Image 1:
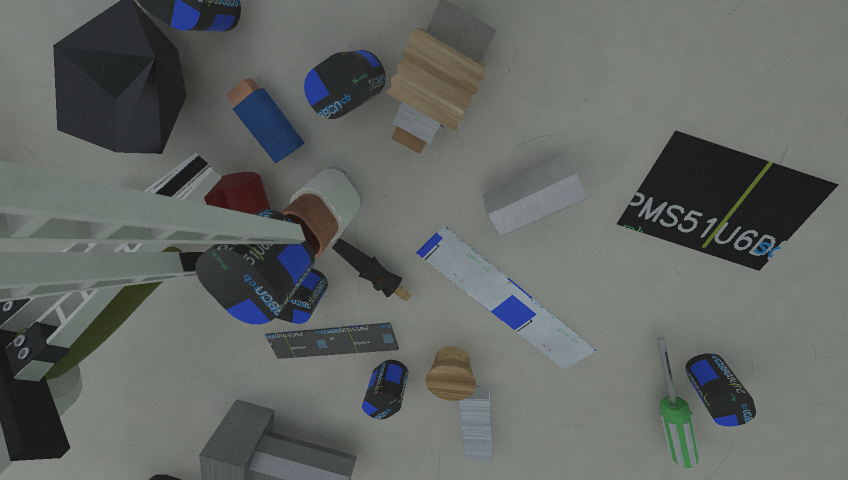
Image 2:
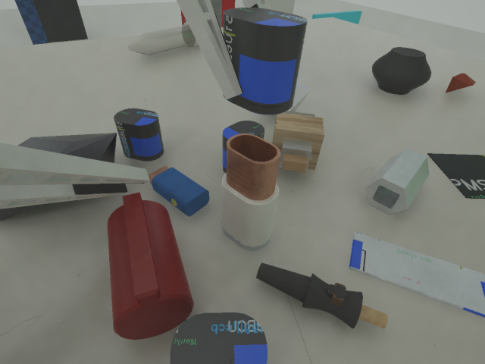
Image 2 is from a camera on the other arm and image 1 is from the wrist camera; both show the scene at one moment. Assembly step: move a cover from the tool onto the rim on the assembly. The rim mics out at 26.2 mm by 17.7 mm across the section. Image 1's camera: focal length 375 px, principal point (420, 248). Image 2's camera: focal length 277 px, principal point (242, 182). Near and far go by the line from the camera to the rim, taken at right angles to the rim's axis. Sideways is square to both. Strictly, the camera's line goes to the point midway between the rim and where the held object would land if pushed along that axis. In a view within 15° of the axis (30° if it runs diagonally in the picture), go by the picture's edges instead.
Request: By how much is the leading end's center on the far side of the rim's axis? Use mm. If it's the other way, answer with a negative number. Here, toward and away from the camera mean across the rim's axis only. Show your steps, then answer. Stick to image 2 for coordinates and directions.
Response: Image 2: leading end at (257, 98), rim at (253, 147)
Image 1: leading end at (281, 244), rim at (298, 236)
Let g be the gap along the axis, d the offset away from image 2's camera, and s the offset to the right in image 2
s ≈ 0.0 mm
In image 2 it looks 20.9 mm out along the axis: 0.83 g + 0.56 d = 20.9
In image 1 it looks 6.6 mm out along the axis: 0.61 g - 0.73 d - 0.31 s = 6.6
Solving: g = 20.0 mm, d = 7.7 mm
Answer: 7.7
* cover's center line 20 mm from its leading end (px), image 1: (255, 270)
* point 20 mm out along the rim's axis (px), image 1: (278, 258)
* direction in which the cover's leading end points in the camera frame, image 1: [0.14, -0.49, 0.86]
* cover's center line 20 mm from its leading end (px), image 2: (261, 49)
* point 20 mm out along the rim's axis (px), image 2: (256, 106)
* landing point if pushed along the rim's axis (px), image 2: (253, 138)
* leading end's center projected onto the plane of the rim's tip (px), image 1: (301, 223)
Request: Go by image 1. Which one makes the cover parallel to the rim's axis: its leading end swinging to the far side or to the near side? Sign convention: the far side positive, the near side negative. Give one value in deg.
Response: 0
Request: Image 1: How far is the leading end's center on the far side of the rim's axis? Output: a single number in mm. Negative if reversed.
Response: -7.0
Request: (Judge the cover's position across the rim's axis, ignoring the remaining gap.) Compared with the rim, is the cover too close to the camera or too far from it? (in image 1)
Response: Too close
